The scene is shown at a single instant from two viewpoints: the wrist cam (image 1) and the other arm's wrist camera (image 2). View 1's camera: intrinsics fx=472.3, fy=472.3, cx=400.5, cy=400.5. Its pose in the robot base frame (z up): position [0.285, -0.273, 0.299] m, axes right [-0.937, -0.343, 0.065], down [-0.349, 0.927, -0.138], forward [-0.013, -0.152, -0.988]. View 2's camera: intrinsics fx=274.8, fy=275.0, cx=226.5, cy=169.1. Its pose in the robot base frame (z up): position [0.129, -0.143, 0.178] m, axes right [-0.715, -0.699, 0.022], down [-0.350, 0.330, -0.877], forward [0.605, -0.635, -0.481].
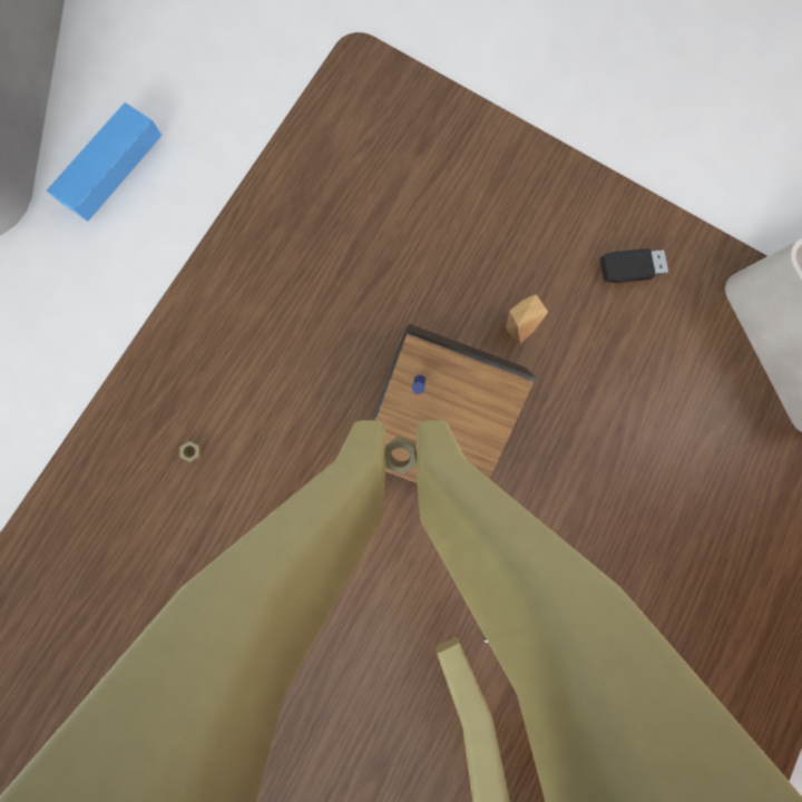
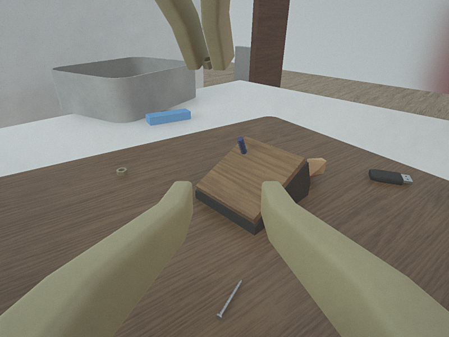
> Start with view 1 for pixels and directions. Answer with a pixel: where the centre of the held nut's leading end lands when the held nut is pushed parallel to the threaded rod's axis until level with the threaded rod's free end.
(413, 396)

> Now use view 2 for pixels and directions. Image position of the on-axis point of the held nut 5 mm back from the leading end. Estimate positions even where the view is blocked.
(208, 59)

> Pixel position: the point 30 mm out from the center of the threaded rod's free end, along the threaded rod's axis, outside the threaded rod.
(231, 110)

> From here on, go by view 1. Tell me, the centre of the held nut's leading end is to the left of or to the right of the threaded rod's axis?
Left

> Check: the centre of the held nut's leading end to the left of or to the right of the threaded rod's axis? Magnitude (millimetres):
Left, 2.0 mm

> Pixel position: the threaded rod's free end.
(418, 388)

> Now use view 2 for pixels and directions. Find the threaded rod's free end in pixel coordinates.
(239, 138)

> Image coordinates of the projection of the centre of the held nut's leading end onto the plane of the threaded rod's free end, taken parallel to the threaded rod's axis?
(236, 141)

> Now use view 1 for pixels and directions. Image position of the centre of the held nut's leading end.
(401, 451)

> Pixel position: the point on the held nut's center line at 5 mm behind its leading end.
(399, 457)

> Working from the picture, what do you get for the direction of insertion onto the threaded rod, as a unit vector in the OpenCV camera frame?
[0.08, -0.25, 0.96]

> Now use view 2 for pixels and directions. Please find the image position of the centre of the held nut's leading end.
(211, 65)

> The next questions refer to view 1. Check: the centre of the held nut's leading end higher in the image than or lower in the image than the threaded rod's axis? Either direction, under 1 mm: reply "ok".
Lower

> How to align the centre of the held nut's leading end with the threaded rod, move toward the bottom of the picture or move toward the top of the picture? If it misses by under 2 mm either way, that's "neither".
Up
